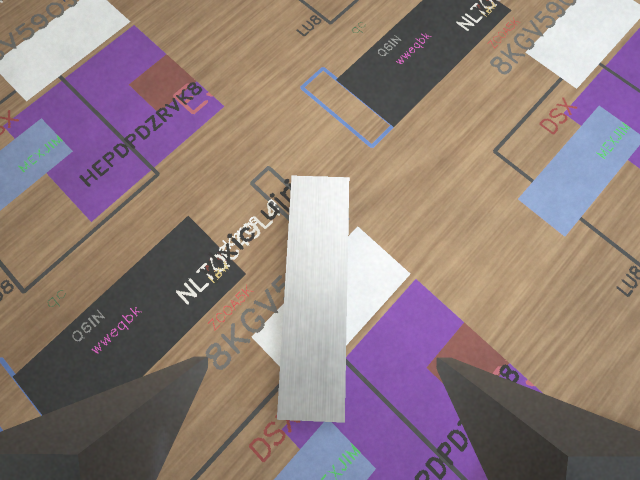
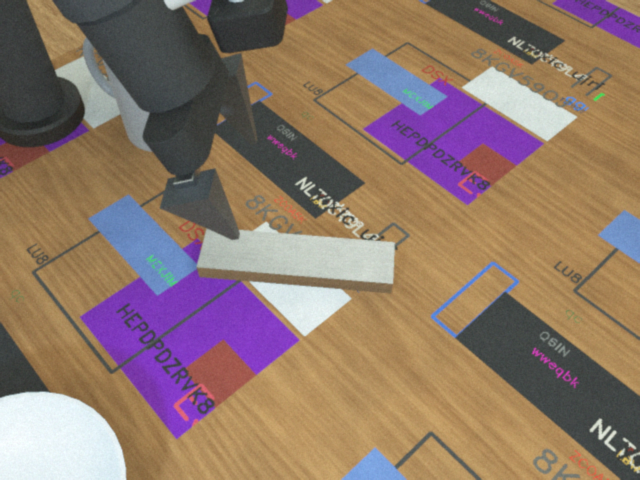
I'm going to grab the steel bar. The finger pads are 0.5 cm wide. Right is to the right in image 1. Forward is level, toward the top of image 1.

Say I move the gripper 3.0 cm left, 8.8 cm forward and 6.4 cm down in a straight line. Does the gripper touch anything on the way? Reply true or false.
false
